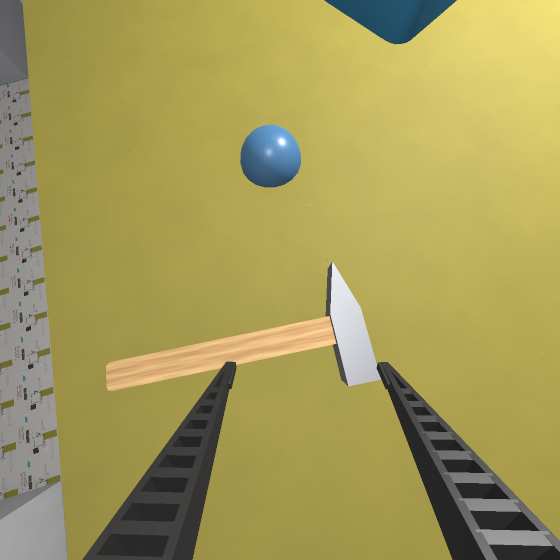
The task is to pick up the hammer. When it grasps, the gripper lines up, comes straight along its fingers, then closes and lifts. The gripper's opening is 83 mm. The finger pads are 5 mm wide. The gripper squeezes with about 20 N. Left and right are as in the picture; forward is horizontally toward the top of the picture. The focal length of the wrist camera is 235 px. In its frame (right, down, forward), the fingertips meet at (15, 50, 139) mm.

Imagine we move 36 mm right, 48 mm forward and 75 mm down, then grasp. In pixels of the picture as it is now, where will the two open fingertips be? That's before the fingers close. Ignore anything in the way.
(292, 300) and (381, 299)

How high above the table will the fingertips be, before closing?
11 mm

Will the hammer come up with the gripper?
Yes

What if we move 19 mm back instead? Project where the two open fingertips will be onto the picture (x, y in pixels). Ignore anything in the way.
(235, 399) and (379, 401)

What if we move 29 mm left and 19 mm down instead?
(199, 360) and (322, 360)
